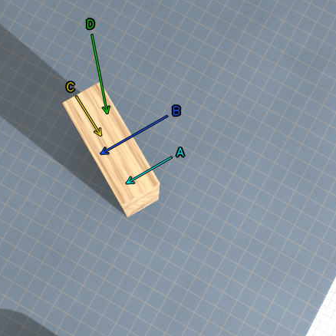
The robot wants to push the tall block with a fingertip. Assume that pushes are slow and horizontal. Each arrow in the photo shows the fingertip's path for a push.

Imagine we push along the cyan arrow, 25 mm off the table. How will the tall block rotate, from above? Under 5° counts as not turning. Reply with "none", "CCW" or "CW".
CW
